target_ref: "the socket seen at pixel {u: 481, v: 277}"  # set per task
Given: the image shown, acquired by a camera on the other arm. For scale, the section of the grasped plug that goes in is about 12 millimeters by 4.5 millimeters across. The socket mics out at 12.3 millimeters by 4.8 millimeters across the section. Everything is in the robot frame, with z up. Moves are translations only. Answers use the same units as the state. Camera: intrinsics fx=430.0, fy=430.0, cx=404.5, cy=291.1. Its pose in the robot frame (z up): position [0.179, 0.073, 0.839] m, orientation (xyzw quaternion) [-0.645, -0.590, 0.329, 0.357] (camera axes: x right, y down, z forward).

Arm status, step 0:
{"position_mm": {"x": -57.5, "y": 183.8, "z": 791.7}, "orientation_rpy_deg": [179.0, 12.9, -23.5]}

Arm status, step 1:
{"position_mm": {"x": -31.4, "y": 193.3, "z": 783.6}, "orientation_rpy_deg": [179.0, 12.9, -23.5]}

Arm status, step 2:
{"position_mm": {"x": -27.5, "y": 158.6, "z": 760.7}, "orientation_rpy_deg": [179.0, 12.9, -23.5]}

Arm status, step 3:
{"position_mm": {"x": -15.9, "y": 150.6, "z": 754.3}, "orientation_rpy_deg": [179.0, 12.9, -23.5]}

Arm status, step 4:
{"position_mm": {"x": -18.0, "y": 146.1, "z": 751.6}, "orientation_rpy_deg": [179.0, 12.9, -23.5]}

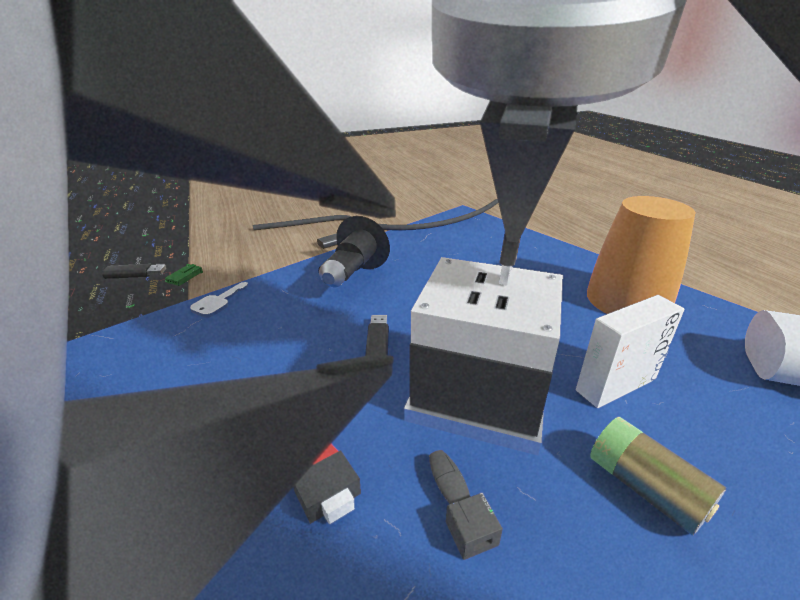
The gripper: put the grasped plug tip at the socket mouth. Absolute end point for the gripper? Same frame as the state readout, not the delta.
{"x": -23.2, "y": 134.6, "z": 750.5}

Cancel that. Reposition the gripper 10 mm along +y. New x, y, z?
{"x": -18.0, "y": 156.1, "z": 751.6}
